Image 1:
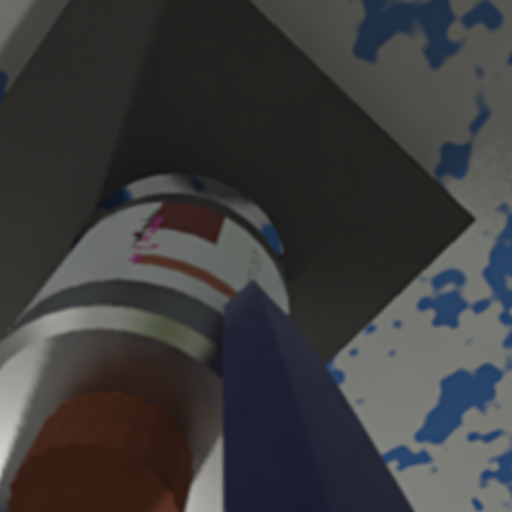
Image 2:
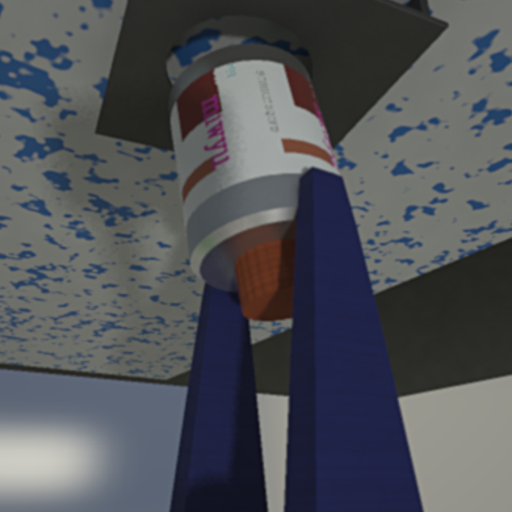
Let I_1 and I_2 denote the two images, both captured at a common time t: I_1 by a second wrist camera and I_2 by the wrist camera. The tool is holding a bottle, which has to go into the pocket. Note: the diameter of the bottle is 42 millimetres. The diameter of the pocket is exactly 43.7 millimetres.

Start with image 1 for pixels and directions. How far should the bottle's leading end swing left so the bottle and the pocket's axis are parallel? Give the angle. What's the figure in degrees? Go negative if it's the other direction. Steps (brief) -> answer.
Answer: Leading end at [177, 301]
50 mm back along its center line: [122, 442]
If it were straight, that would be at [185, 445]
The difference has a component of 63.1 px left
At about 7.38 px/mm, that's 63.1 / 7.38 = 8.6 mm
Its tail end leans asin(8.6 / 50) = 10° that way, so its leading end points right
=> 10
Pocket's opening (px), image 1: [176, 285]
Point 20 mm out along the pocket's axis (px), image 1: [178, 328]
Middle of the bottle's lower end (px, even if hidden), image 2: [239, 97]
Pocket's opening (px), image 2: [239, 74]
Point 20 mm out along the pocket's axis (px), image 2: [239, 129]
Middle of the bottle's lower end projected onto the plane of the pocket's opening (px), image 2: [239, 75]
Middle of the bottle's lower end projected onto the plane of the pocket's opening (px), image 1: [176, 284]
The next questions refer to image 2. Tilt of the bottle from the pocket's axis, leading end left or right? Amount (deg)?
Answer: Left, 9°
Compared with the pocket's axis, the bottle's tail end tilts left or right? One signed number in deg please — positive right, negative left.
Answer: 9
